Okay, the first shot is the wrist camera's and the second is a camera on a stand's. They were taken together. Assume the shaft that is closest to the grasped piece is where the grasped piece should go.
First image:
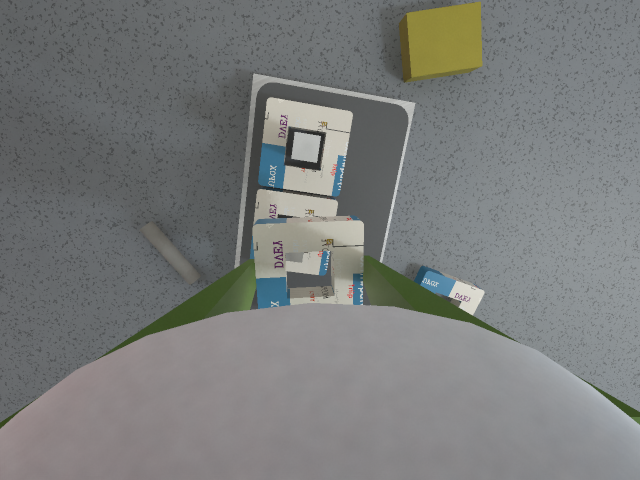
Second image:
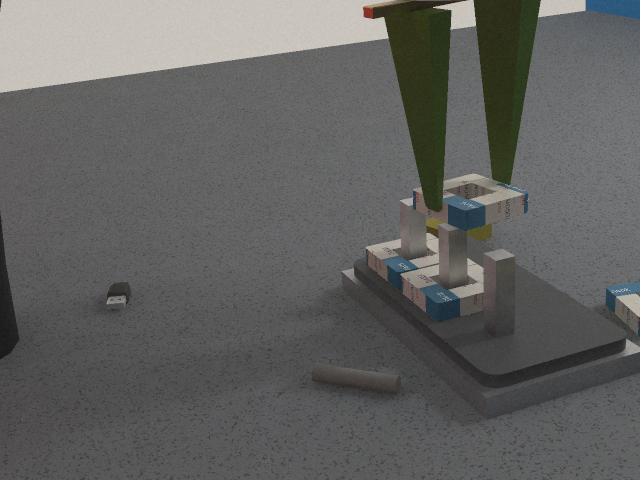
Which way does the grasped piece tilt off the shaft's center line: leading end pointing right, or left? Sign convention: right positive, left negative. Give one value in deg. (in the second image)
-1

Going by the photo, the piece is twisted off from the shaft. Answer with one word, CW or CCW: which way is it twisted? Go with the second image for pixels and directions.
CCW

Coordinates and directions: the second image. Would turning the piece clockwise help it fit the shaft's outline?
Yes.

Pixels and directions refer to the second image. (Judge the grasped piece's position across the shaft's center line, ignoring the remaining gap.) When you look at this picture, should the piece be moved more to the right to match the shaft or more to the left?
left

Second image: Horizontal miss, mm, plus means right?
10.5 mm
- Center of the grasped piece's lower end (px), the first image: (308, 266)
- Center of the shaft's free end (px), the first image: (291, 249)
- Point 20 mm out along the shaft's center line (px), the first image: (290, 261)
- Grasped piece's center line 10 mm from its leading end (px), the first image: (309, 273)
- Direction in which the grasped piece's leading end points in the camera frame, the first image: [-0.08, -0.25, 0.96]
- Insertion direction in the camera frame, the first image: [-0.06, -0.25, 0.97]
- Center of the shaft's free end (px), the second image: (452, 225)
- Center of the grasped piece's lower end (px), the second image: (469, 210)
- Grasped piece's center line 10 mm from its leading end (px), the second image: (469, 195)
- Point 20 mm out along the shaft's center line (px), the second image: (451, 195)
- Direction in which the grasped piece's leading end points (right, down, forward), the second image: [0.04, 0.93, 0.36]
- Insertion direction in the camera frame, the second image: [0.06, 0.93, 0.37]
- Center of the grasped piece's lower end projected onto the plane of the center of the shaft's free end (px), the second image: (469, 225)
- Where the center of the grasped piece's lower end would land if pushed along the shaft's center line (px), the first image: (308, 260)
